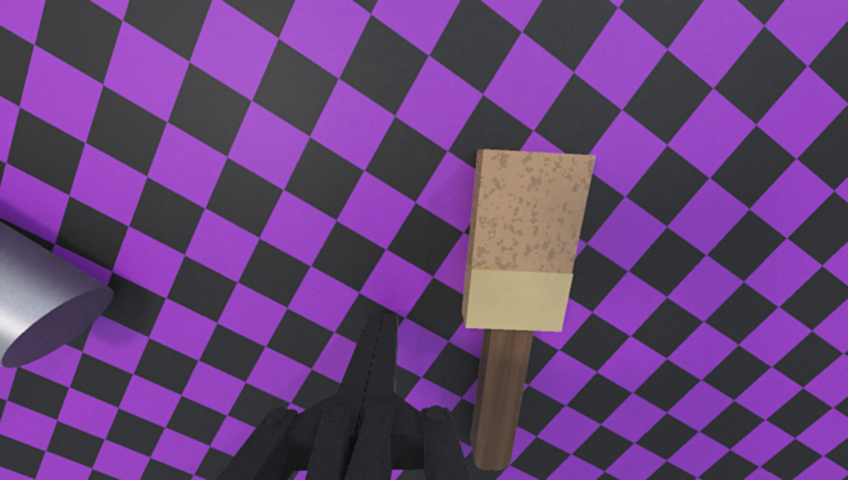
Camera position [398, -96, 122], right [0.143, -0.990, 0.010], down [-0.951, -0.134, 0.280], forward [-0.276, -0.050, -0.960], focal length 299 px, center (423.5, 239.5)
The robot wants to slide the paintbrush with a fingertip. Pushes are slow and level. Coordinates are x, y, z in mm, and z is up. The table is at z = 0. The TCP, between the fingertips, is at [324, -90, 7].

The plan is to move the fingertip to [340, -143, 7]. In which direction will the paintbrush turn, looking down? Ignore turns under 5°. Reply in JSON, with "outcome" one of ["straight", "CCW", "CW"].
{"outcome": "straight"}

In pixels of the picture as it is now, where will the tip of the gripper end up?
[508, 308]

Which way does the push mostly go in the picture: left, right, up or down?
right

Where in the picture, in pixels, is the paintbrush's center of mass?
[511, 307]

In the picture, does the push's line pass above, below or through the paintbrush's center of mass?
Through it

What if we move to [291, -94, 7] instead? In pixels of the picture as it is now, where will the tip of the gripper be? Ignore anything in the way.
[384, 387]

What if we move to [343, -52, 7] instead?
[295, 273]

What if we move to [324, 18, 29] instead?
[63, 324]

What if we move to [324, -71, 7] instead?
[338, 320]
